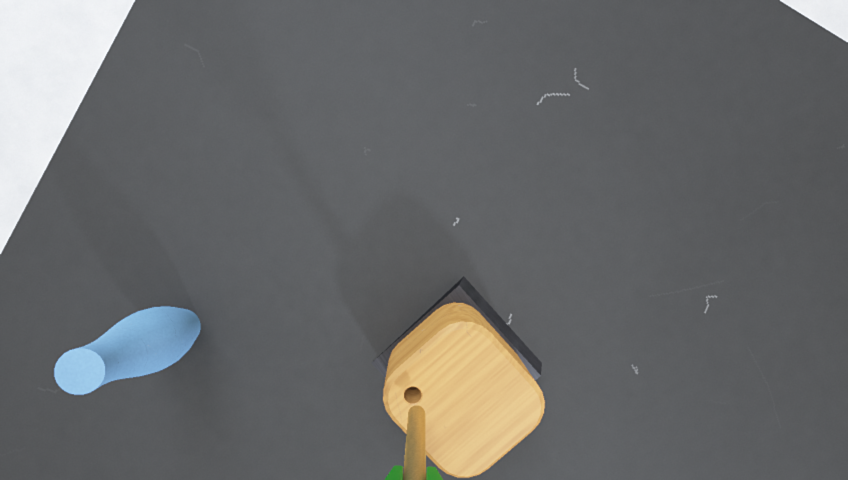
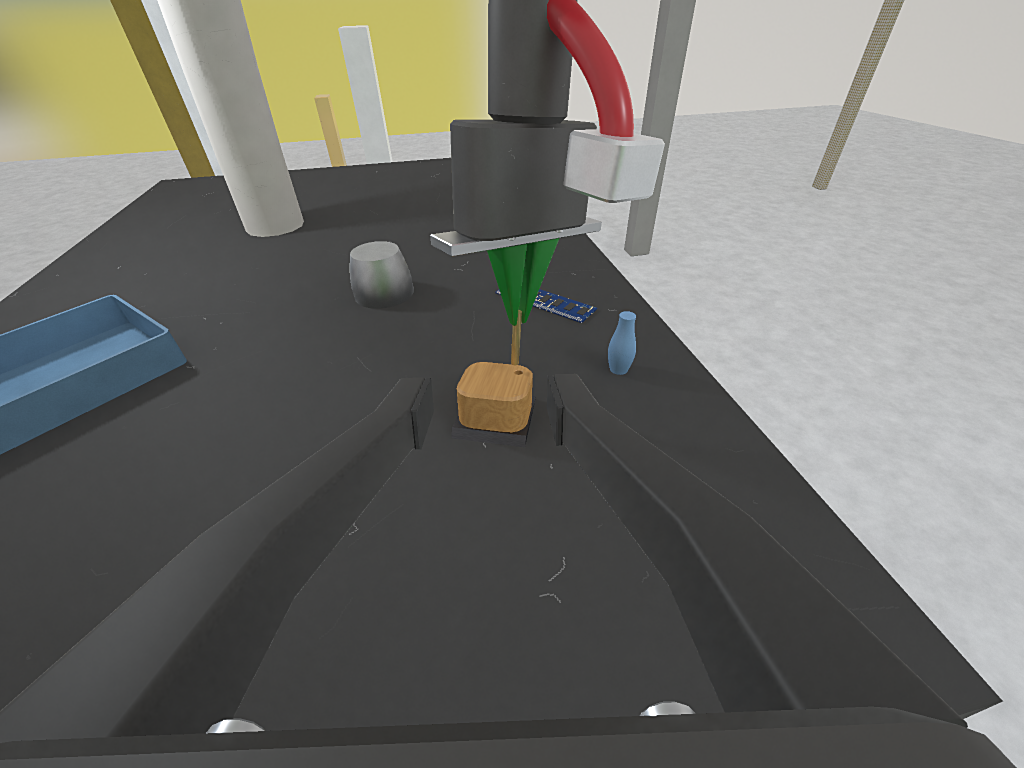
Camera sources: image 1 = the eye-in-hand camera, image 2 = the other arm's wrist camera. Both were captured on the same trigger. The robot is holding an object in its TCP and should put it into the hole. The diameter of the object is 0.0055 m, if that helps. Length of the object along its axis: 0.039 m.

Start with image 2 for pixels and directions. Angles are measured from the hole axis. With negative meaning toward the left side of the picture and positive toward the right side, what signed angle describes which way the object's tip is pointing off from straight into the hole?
-2.5°
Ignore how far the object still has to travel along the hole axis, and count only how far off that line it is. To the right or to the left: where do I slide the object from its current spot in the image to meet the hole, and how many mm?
To the right, 3 mm
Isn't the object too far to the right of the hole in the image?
No
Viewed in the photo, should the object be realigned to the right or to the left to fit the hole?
Right
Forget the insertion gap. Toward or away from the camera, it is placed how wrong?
Too far away from the camera
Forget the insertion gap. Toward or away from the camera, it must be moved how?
Toward the camera
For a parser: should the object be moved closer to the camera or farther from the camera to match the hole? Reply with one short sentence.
It should be moved closer to the camera.
